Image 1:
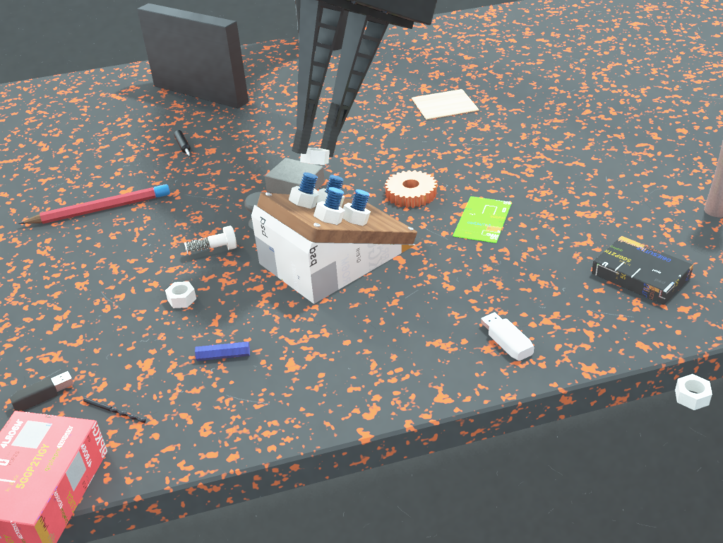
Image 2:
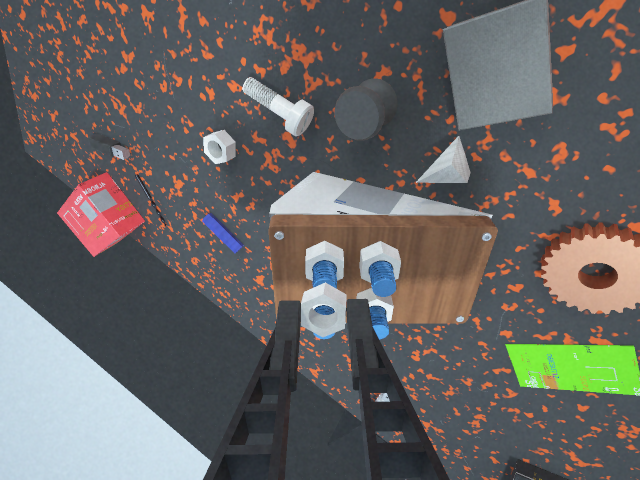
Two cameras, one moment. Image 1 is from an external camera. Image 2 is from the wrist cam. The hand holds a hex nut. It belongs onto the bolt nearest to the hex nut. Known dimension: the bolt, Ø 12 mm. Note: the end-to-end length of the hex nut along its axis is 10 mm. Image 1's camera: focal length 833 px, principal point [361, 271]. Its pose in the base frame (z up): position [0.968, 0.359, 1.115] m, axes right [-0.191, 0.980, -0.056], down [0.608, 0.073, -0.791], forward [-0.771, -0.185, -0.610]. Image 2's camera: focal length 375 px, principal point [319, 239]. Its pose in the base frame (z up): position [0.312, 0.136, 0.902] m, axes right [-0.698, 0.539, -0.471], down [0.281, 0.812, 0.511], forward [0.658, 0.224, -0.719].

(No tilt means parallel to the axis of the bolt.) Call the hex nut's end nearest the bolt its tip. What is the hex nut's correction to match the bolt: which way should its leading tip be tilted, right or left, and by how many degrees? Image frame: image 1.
Left, 13 degrees
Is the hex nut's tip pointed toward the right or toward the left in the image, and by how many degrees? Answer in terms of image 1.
Toward the right, 13°
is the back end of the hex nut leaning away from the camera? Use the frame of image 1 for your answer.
yes
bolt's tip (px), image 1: [310, 174]
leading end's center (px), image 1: [314, 162]
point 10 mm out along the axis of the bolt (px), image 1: [314, 162]
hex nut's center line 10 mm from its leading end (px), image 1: [315, 149]
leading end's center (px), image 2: [325, 303]
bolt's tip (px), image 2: [324, 288]
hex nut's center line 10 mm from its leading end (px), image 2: [323, 316]
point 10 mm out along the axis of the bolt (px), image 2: [325, 303]
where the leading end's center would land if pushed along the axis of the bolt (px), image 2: [324, 288]
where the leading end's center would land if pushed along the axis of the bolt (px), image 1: [310, 174]
